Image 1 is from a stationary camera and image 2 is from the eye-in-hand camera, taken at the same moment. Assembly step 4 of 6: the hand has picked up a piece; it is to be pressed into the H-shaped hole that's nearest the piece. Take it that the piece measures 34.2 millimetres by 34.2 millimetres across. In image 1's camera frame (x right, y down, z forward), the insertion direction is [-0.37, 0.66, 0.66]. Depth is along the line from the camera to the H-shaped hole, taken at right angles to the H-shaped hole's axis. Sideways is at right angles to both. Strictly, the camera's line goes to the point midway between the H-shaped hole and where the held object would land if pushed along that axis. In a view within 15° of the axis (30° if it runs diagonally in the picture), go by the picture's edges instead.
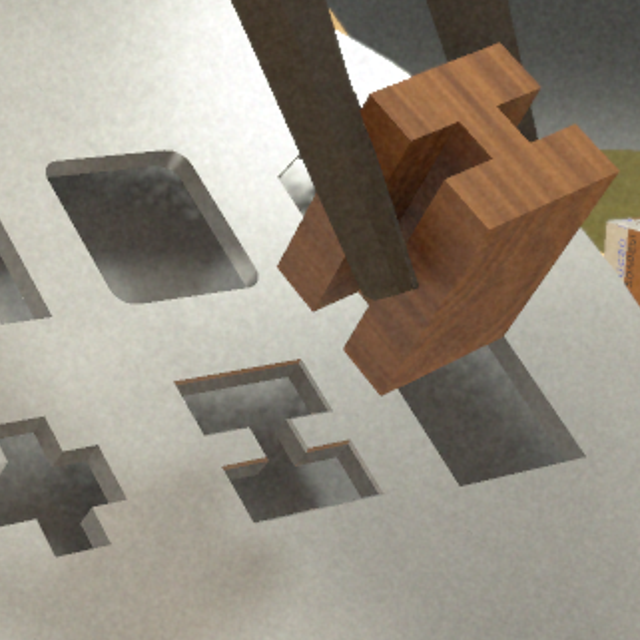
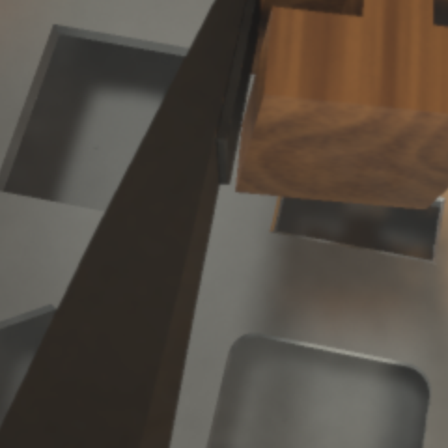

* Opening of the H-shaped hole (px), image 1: (278, 438)
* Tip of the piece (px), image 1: (390, 302)
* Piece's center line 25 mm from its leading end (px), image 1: (436, 226)
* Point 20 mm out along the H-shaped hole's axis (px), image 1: (323, 383)
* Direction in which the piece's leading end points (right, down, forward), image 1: [-0.22, 0.63, 0.74]
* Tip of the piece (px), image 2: (336, 108)
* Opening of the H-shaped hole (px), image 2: (367, 166)
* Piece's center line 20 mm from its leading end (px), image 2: (356, 71)
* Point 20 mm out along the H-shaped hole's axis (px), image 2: (368, 138)
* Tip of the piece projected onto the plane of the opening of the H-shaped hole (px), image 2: (339, 174)
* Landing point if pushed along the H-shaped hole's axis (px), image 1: (292, 422)
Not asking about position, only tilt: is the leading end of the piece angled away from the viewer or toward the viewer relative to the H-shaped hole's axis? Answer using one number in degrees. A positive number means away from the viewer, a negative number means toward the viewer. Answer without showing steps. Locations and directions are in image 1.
9
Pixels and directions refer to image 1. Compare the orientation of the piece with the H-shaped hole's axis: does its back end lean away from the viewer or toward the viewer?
Toward
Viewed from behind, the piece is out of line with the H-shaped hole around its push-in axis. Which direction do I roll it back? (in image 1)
Clockwise
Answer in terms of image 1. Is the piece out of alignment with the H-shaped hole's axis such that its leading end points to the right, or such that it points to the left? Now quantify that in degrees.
5° right
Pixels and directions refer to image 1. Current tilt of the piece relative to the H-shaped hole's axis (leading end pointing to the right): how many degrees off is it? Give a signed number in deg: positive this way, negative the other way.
5
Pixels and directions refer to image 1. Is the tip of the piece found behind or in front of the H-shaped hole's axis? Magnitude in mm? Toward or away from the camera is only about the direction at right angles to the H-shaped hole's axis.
6.4 mm behind
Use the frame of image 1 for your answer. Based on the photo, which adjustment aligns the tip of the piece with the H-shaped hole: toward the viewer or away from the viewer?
Toward
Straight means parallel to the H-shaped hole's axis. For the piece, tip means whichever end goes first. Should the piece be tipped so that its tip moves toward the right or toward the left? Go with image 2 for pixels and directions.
Its tip should move toward the right.
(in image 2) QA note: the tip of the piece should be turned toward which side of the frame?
Right
